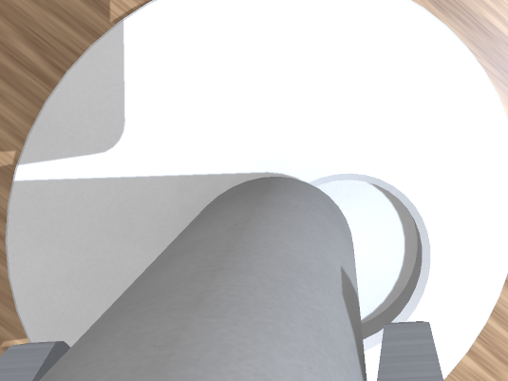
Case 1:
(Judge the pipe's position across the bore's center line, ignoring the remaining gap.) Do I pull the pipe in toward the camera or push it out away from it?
Push it out away from the camera, 2 mm.

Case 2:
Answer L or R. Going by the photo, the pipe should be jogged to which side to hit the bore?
R

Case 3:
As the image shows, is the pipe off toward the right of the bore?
No

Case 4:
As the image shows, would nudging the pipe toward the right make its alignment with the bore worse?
No
